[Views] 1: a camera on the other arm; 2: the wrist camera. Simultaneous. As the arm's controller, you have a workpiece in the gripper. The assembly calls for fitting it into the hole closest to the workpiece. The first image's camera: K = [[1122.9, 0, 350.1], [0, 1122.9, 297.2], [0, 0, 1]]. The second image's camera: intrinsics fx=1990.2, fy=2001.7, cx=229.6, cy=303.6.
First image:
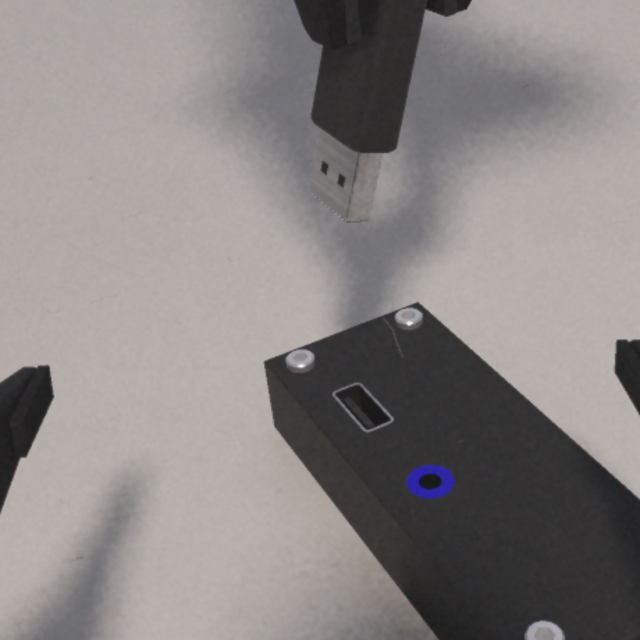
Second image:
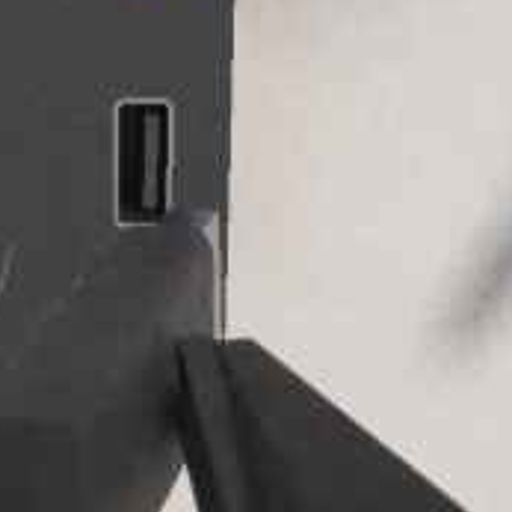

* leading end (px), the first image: [338, 207]
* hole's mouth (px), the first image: [362, 406]
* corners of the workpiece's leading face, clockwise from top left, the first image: [308, 193], [332, 191], [370, 221], [345, 223]
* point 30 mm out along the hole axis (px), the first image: [347, 266]
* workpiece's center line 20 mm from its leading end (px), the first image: [361, 85]
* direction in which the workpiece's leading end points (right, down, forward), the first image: [-0.18, 0.89, 0.43]
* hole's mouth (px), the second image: [143, 163]
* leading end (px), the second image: [194, 279]
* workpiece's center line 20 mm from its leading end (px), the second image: [143, 355]
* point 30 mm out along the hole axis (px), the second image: [172, 244]
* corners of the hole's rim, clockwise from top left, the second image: [118, 103], [169, 103], [166, 222], [117, 223]
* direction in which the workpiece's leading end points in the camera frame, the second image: [0.17, -0.29, 0.94]
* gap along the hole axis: 42 mm
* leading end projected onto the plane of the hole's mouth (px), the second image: [149, 159]
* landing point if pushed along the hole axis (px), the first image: [360, 409]
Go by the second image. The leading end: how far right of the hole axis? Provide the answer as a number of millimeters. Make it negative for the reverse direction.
1
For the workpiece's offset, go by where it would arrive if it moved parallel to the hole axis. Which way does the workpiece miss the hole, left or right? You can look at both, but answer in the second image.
right
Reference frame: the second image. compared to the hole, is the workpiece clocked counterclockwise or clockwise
counterclockwise
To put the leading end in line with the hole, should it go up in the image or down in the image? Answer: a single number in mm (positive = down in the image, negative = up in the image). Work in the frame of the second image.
0
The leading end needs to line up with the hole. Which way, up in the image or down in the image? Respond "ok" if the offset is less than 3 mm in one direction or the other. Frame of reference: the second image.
ok
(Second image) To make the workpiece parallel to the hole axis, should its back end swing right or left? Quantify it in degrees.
17° right
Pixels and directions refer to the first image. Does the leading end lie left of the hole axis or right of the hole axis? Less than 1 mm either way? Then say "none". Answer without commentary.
none
